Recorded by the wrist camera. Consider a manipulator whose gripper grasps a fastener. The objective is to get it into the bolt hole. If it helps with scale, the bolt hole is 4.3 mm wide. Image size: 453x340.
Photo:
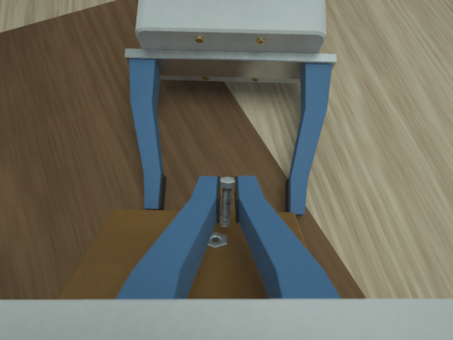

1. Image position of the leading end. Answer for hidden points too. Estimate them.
(225, 225)

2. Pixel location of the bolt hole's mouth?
(215, 238)

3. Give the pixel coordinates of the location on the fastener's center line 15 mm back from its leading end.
(226, 193)

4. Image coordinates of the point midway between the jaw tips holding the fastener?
(227, 187)

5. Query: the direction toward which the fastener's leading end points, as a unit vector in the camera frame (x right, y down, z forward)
[-0.05, 0.95, 0.32]

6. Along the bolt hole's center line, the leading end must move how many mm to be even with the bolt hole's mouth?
7.4 mm

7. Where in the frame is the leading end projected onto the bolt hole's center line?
(215, 224)

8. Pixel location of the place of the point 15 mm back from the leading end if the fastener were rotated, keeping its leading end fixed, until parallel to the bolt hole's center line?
(225, 194)

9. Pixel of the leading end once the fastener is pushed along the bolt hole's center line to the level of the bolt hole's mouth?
(225, 239)

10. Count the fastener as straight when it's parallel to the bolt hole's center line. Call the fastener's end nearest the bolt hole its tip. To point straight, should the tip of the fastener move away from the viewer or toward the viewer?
away

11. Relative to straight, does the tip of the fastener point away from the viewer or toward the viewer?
toward

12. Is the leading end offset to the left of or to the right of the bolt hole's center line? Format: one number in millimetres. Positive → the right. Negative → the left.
4.2

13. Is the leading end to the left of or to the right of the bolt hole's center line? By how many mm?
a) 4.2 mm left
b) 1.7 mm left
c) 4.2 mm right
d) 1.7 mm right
c

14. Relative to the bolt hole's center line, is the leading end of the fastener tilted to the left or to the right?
Left

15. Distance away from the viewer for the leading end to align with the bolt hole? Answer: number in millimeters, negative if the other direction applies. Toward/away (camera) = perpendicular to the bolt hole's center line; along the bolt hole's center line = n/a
0.4
